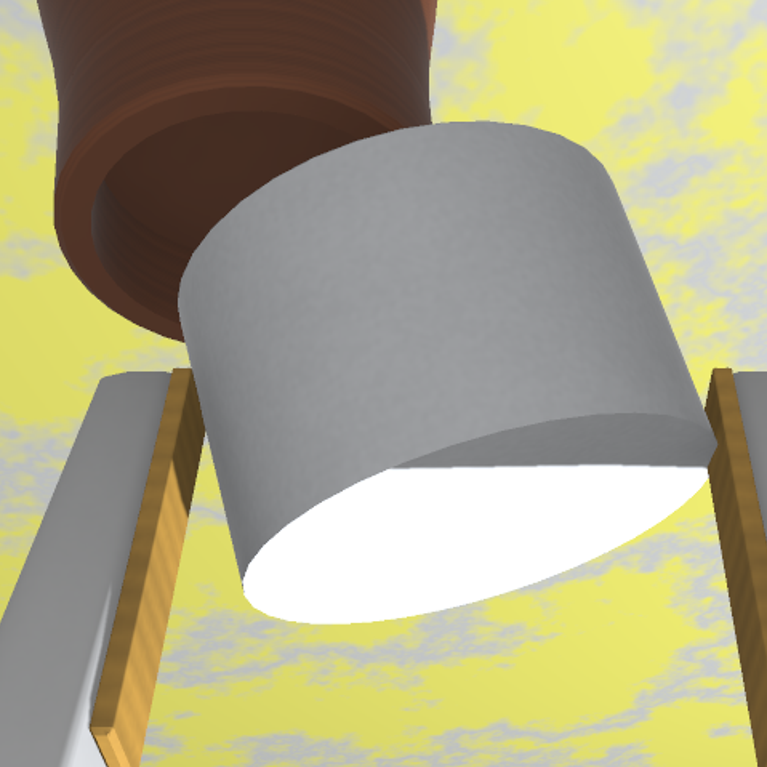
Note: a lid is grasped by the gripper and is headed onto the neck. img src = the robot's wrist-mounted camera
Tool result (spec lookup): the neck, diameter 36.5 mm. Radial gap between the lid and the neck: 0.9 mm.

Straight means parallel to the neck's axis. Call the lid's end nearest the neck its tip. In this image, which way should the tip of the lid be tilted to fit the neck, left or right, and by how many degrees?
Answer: Right, 9 degrees
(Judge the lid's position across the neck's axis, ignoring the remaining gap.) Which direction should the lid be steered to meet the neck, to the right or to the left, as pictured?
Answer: It should be steered to the left.
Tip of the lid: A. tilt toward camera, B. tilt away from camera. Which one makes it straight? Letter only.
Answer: B
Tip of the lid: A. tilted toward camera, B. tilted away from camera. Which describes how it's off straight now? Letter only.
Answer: A
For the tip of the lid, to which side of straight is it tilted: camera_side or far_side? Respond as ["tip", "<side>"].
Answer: ["tip", "camera_side"]
